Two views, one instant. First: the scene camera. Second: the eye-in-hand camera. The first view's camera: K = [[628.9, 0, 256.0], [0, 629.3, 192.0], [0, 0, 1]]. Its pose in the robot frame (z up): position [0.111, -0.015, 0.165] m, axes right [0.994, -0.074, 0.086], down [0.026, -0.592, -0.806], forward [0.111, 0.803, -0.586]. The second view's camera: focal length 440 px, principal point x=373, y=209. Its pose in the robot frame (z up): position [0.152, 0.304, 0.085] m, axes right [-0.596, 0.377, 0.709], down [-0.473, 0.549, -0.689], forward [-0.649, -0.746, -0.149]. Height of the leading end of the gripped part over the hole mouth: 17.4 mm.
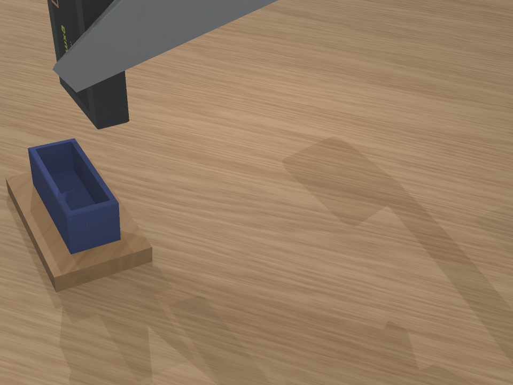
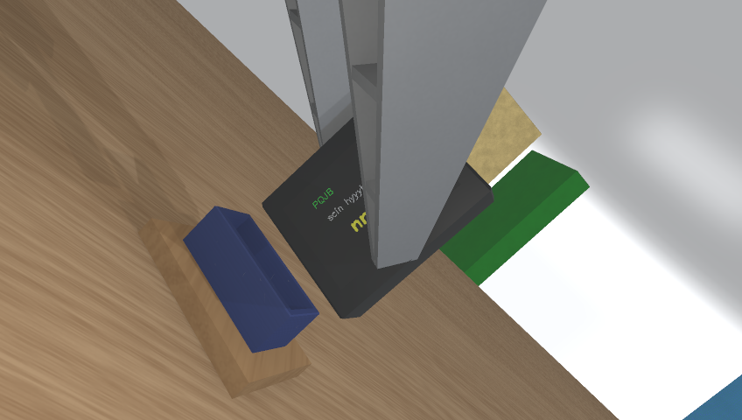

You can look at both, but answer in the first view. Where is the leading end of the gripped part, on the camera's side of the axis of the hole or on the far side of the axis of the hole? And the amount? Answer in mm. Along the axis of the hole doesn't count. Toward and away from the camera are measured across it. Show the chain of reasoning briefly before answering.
The first view: leading end at x=93, y=103, hole at x=70, y=173
The second view: leading end at x=308, y=261, hole at x=267, y=259
Let g be the gap along the axis, d the offset away from the first view's camera, and s the offset to the right in the first view
s ≈ 10.7 mm
In the first view it looks 26.6 mm out along the axis: 0.83 g + 0.56 d - 0.01 s = 26.6
In the second view it looks 7.4 mm out along the axis: 0.92 g - 0.26 d - 0.28 s = 7.4
Solving: g = 17.5 mm, d = 21.8 mm
Answer: 21.8 mm to the far side

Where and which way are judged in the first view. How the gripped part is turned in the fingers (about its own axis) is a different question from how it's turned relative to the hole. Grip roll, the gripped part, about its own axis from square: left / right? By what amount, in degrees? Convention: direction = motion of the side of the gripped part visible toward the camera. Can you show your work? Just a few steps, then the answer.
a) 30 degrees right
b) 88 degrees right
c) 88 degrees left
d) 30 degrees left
Across its leading end, its midline runs from x=80, y=106 to x=106, y=100
Square in the fingers, that would run from x=79, y=103 to x=107, y=103
So it's rolled about 30° right
Answer: a

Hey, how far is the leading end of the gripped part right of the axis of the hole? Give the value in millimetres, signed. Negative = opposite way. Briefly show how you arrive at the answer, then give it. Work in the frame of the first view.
Leading end at x=93, y=103, hole at x=70, y=173
Gap along the axis ≈ 17.4 mm
Pushed straight in, it lands at x=96, y=141
Its miss has a component of 28.0 px right
Scale that way ≈ 2.62 px/mm
Offset = 28.0 / 2.62 = 10.7 mm
Answer: 10.7

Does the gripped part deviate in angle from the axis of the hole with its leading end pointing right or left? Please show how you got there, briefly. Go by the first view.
Leading end at x=93, y=103
30 mm back along its center line: x=84, y=30
If it were straight, that would be at x=88, y=30
The difference has a component of 3.7 px left
At about 2.82 px/mm, that's 3.7 / 2.82 = 1.3 mm
Its tail end leans asin(1.3 / 30) = 2° that way, so its leading end points right
Answer: Right

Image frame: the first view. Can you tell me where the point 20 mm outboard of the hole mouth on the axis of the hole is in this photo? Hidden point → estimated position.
x=66, y=127

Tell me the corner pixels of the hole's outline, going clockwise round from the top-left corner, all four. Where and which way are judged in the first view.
x=35, y=149, x=70, y=141, x=110, y=200, x=70, y=210

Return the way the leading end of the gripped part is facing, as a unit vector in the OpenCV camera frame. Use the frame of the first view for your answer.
[-0.04, 0.81, 0.59]

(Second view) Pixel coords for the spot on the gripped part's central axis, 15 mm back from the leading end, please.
x=345, y=227

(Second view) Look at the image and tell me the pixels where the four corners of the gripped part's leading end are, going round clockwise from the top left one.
x=262, y=207, x=281, y=214, x=354, y=316, x=340, y=318

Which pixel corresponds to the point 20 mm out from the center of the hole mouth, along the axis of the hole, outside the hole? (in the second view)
x=307, y=219

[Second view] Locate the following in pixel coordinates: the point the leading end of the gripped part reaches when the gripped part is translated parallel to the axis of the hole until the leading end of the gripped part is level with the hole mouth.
x=267, y=300
